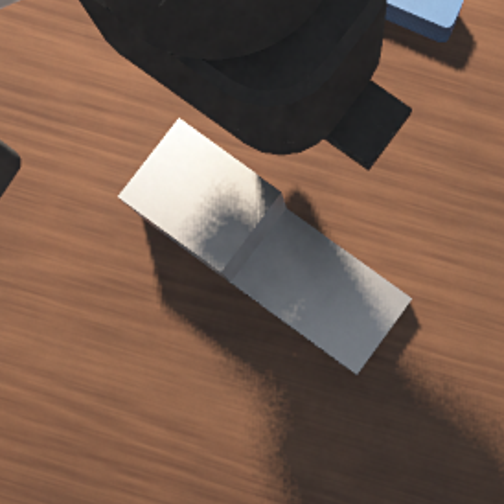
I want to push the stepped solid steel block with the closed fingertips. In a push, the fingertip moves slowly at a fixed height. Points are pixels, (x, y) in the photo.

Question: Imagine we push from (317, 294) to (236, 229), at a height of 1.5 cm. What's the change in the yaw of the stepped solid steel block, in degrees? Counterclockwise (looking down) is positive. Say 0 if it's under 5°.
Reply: 0
